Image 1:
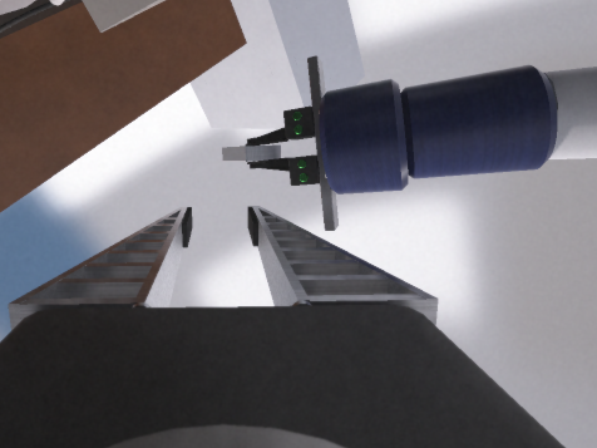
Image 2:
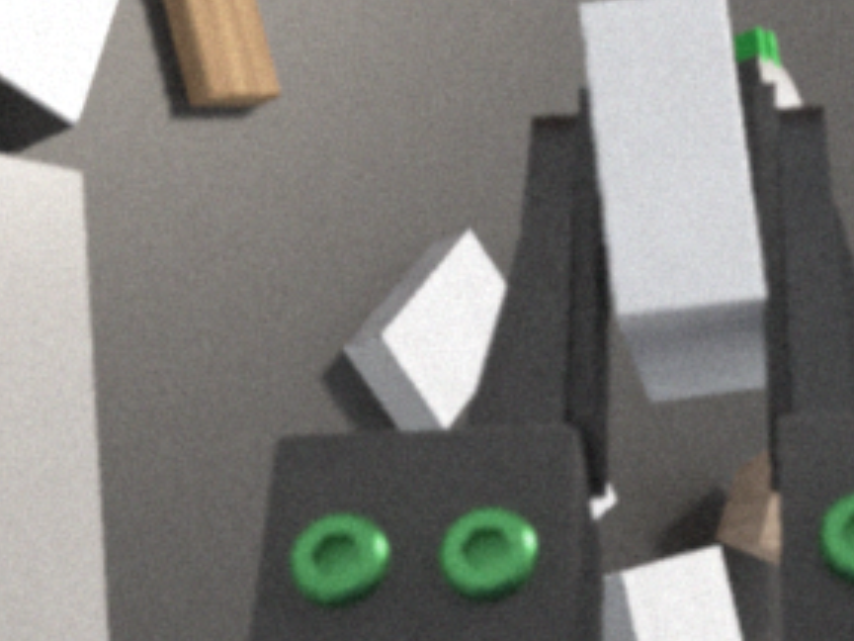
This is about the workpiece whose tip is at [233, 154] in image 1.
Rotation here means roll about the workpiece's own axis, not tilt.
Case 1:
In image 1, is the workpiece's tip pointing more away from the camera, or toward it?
Toward
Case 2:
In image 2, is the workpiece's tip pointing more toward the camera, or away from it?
Away
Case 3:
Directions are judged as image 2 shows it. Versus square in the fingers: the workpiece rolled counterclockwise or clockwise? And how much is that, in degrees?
5° counterclockwise
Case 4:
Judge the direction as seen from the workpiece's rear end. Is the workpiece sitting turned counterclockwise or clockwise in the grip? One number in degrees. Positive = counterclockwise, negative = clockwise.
5
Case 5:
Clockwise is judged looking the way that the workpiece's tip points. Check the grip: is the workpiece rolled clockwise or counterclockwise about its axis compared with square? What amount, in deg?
5° counterclockwise
